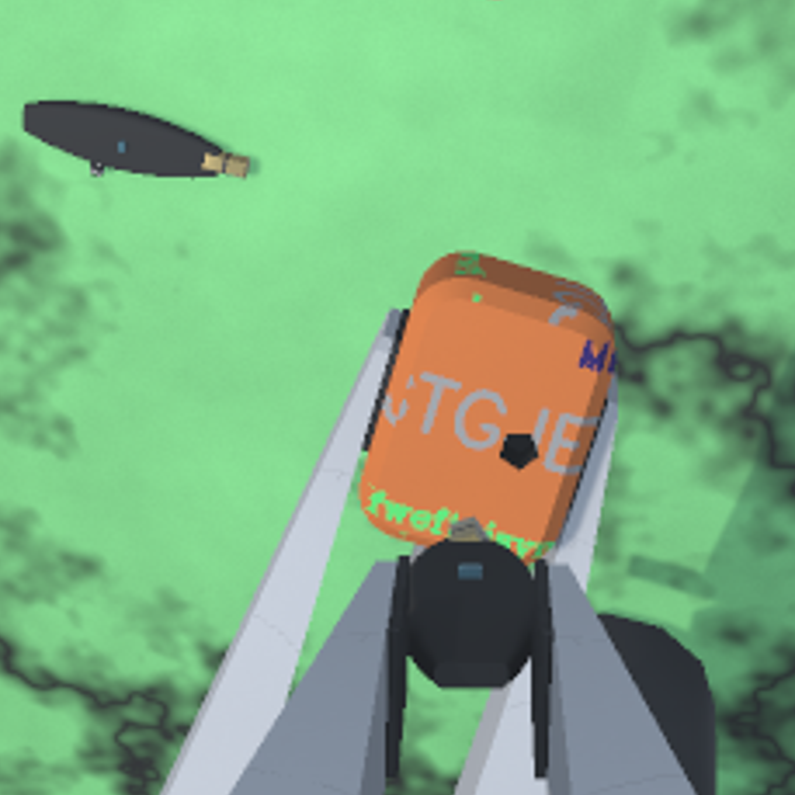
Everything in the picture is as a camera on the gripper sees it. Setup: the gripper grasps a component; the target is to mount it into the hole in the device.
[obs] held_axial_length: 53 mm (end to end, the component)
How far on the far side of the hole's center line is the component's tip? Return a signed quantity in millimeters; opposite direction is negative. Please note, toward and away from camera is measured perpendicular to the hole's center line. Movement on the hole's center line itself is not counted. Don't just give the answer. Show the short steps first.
Tip at [467, 535], hole at [519, 450]
Gap along the axis ≈ 23.1 mm
Pushed straight in, it lands at [475, 464]
Its miss has a component of 17.6 px farther from the camera
Scale that way ≈ 6.77 px/mm
Offset = 17.6 / 6.77 = 2.6 mm
Final answer: 2.6
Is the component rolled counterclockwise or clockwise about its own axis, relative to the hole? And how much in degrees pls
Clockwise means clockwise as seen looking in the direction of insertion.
15° counterclockwise
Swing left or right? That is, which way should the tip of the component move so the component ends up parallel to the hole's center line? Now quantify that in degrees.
2° right
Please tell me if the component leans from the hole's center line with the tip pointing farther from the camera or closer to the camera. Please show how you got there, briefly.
If it were straight, the component would be seen about 25° from end-on
It's seen about 14° from end-on
Its back end leans 25 - 14 = 11° closer to the camera, so its tip points farther from the camera
Final answer: farther
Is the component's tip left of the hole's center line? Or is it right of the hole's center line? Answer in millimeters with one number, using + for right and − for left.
-5.9
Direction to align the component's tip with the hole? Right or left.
right
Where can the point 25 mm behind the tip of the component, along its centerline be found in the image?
[469, 592]
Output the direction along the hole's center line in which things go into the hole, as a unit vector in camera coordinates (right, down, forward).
[-0.01, -0.29, 0.96]
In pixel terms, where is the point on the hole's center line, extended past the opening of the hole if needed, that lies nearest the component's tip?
[515, 520]
